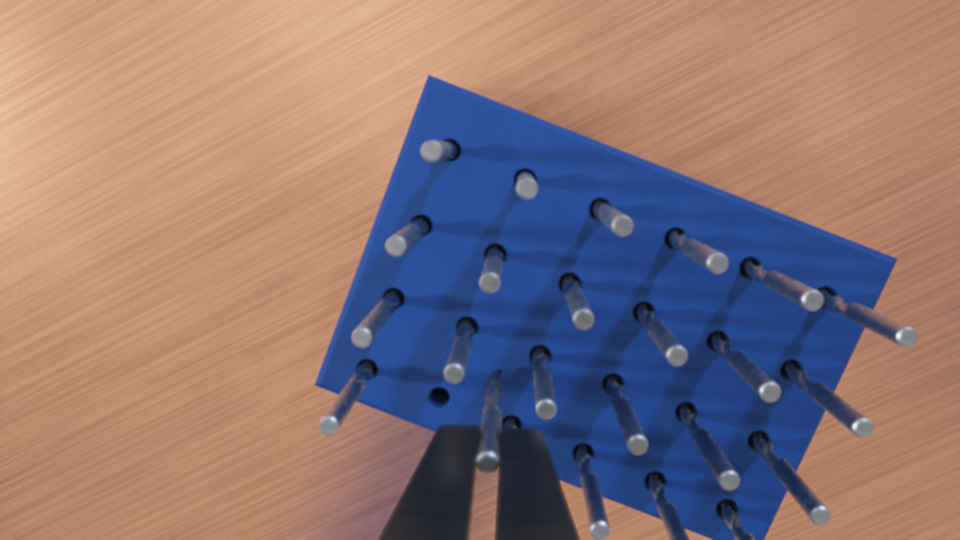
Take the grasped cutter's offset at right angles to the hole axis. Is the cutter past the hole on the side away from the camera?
No
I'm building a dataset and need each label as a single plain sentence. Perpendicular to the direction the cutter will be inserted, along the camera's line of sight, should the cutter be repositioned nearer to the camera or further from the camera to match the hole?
It should be repositioned further from the camera.
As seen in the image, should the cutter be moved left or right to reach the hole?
Left
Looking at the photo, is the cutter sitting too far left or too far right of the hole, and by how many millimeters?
Too far right, 11.0 mm
